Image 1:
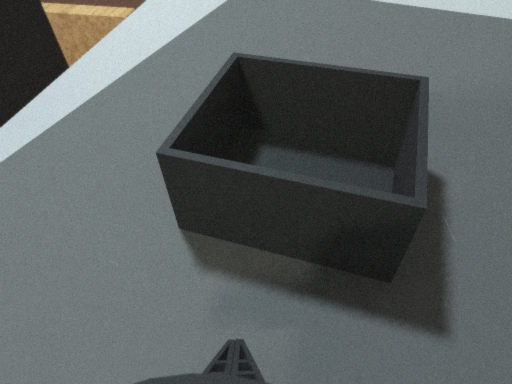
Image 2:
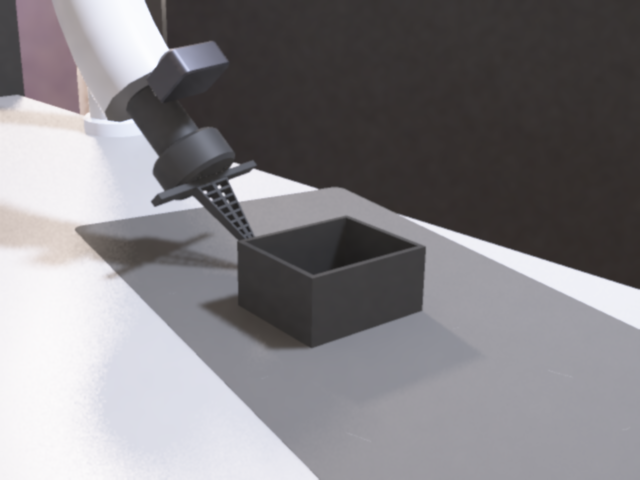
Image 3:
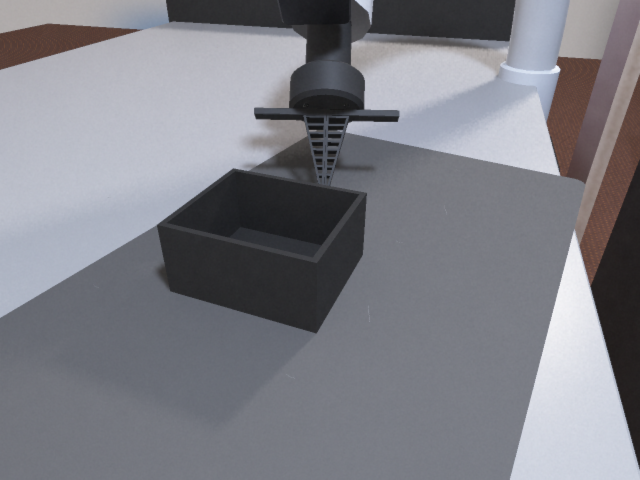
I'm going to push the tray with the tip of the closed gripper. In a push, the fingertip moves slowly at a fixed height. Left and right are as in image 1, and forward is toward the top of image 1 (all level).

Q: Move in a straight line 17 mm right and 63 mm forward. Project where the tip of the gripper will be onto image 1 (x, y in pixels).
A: (276, 209)

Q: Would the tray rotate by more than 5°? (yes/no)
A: no

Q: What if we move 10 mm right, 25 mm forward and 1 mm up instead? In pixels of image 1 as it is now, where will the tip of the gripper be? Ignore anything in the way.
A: (264, 281)

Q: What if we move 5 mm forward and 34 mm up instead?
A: (228, 287)

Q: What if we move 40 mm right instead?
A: (349, 346)

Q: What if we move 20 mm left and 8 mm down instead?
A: (183, 356)
